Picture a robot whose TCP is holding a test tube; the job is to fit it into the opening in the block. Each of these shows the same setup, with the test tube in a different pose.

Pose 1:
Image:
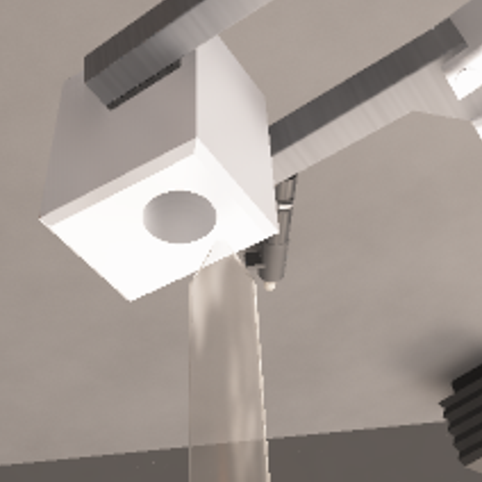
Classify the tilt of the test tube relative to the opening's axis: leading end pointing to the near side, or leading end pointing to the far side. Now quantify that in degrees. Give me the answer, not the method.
0°
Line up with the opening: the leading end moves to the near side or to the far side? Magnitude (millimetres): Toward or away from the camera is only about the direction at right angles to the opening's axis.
2.1 mm to the near side
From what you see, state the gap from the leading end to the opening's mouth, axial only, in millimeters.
4.1

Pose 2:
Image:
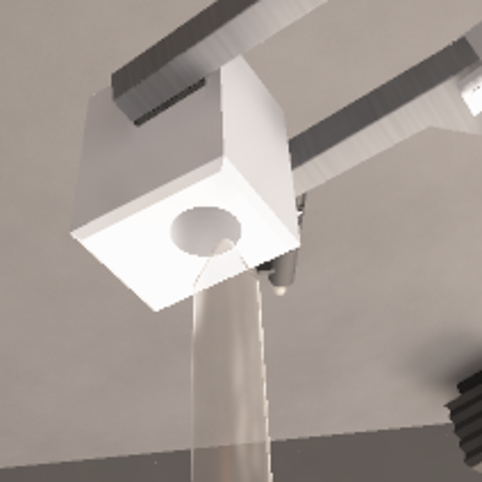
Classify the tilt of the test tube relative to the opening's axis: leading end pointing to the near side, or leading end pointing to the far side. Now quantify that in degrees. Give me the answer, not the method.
0°
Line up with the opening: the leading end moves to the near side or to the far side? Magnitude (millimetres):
3.3 mm to the far side
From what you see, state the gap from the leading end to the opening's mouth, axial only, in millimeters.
6.1

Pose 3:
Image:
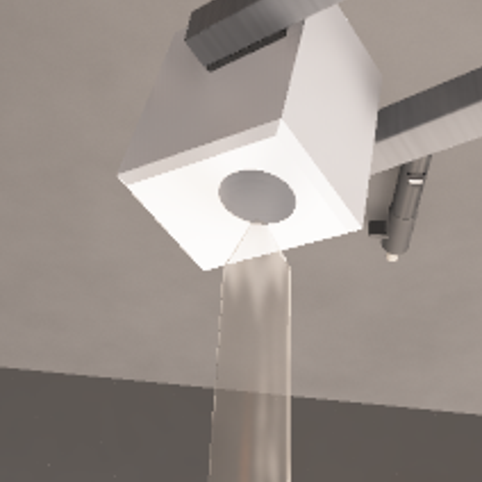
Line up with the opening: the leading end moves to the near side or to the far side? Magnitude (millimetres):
5.6 mm to the near side
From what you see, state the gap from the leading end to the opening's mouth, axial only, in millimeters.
0.3

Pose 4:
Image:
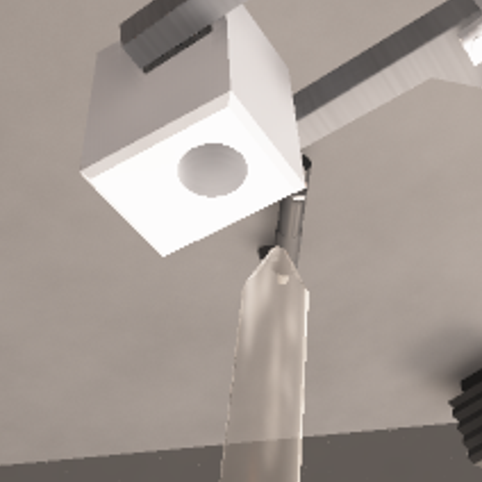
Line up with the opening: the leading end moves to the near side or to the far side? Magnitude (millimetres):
5.2 mm to the near side
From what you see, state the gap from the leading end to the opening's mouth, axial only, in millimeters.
15.0

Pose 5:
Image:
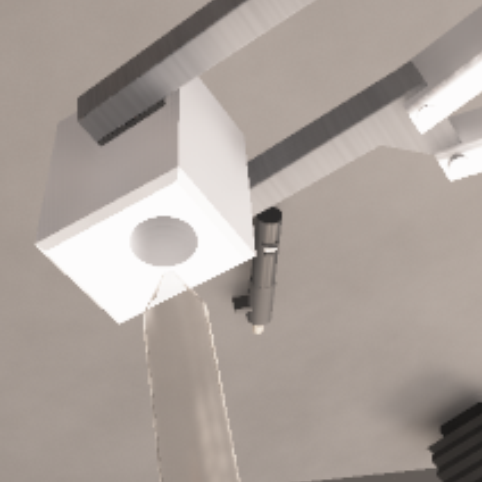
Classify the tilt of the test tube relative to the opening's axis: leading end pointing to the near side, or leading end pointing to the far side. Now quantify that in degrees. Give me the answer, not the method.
3° to the far side
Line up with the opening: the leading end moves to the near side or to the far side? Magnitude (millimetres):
3.4 mm to the far side
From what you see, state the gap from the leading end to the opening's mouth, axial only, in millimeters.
12.0

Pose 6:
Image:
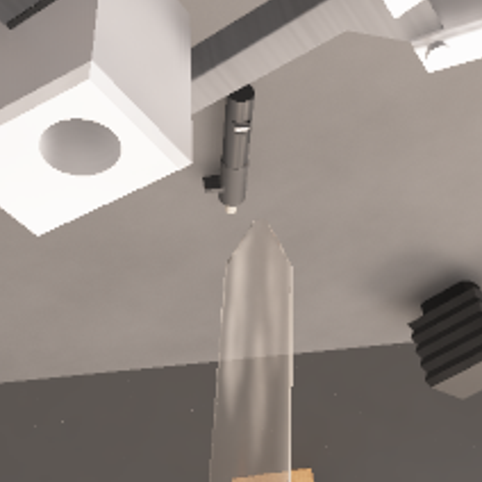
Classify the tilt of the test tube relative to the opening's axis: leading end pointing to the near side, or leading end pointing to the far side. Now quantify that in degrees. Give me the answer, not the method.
0°
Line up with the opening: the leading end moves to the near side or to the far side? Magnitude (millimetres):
11.4 mm to the near side
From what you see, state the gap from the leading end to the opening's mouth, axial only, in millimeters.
4.7

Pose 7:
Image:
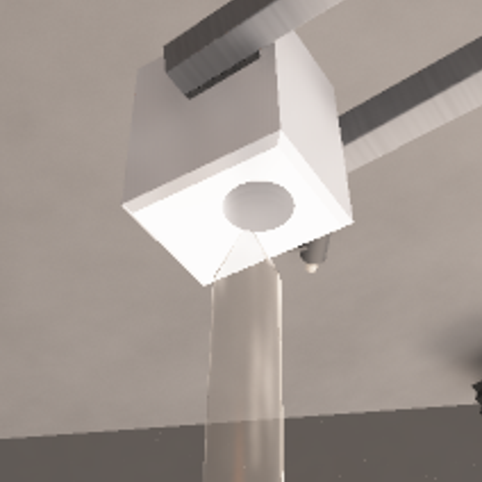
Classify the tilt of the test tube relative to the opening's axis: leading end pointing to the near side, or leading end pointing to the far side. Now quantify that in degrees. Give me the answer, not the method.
1° to the near side
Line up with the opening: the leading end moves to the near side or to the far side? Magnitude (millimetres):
1.2 mm to the far side
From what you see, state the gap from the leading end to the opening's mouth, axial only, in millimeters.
7.3

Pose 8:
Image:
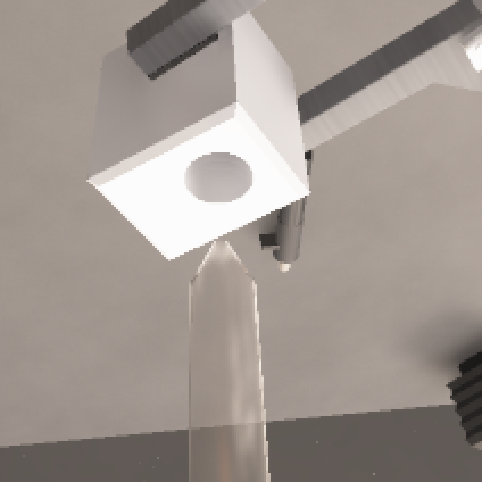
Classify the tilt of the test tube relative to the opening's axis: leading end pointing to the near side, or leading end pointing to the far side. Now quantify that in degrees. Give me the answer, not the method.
0°
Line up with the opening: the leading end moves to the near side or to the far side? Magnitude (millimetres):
0.0 mm
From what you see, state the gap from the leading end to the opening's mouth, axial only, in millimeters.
15.7
